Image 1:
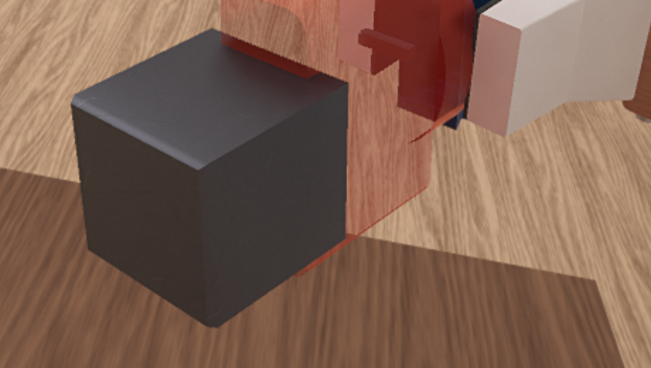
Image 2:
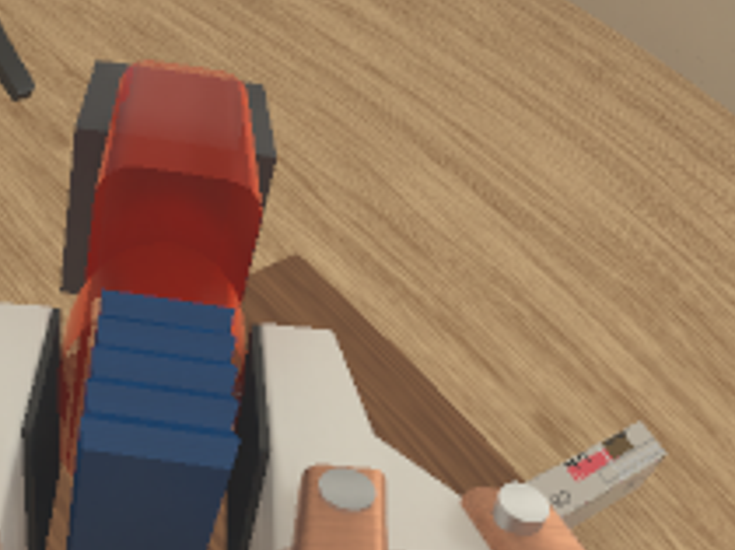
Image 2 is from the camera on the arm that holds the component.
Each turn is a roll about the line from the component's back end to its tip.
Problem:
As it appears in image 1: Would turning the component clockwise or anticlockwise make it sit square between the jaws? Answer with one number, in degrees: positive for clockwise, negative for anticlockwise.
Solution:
4

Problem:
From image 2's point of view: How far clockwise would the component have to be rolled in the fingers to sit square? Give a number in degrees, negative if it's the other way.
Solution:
-4

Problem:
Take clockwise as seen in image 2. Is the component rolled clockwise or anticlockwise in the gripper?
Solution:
Clockwise
